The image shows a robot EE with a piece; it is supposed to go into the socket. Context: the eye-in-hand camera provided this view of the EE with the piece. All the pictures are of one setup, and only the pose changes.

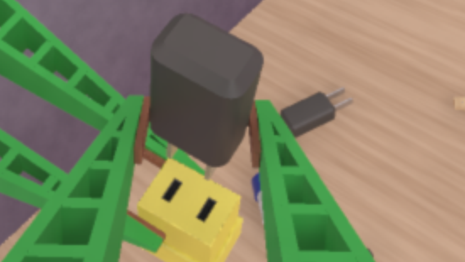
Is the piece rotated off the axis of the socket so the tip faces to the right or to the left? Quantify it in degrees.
3 deg left
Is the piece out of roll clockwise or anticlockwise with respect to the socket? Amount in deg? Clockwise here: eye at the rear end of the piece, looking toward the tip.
0 deg
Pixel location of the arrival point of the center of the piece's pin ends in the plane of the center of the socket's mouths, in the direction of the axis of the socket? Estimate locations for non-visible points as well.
[191, 194]

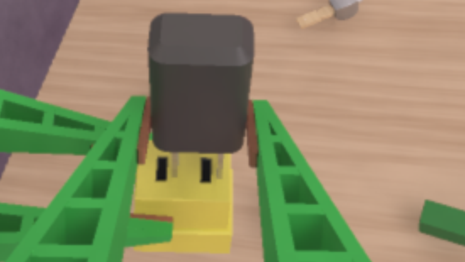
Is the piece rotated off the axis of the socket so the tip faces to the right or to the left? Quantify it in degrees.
0 deg
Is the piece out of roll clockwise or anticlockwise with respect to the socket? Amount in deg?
0 deg
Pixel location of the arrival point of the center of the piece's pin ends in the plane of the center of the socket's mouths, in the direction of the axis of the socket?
[197, 169]

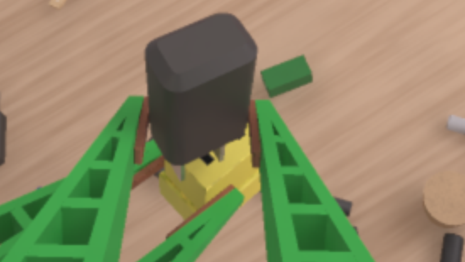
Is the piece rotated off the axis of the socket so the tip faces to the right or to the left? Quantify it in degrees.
0 deg
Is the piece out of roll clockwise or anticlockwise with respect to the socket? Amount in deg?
13 deg clockwise
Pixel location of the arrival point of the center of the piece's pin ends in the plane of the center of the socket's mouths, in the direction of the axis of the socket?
[197, 169]

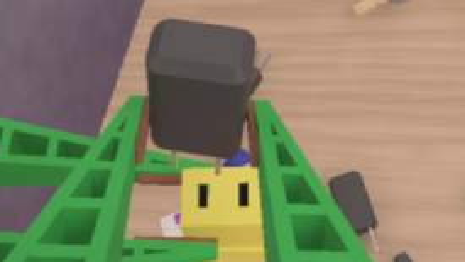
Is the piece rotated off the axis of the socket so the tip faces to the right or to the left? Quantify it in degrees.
8 deg left
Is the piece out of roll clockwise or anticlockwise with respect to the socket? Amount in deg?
7 deg clockwise
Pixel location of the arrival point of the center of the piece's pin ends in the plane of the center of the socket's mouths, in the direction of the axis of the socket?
[205, 193]

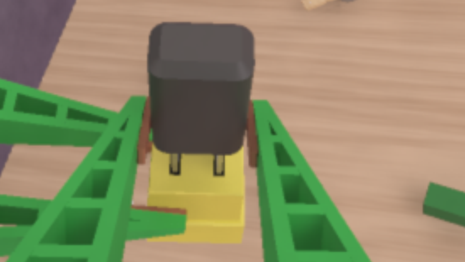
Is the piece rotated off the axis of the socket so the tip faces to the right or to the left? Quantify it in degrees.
0 deg
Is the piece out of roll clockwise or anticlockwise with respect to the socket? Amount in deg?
0 deg
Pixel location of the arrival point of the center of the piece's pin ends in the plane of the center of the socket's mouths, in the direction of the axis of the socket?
[197, 163]

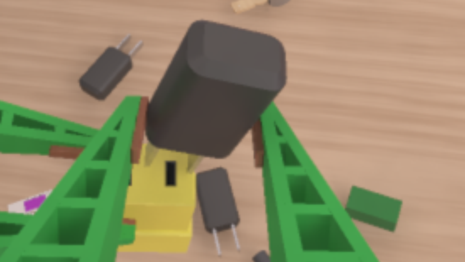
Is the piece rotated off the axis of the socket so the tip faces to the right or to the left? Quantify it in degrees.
10 deg left
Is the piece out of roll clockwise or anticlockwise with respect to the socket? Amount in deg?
3 deg clockwise
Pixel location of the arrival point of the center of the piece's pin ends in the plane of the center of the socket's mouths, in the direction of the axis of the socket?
[167, 164]

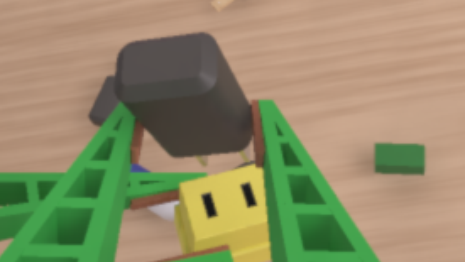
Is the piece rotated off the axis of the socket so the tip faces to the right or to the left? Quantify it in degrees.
16 deg right
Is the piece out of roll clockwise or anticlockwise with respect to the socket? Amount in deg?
17 deg clockwise
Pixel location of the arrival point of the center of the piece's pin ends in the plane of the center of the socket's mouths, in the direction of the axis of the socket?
[223, 182]

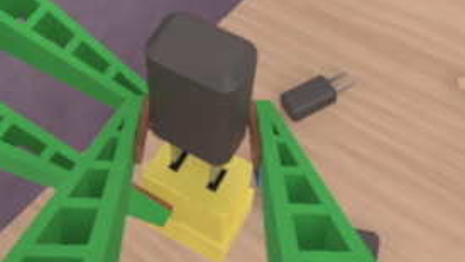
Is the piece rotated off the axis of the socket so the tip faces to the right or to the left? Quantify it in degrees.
0 deg
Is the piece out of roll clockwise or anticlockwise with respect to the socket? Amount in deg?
0 deg
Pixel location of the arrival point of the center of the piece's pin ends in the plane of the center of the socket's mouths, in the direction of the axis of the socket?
[197, 168]
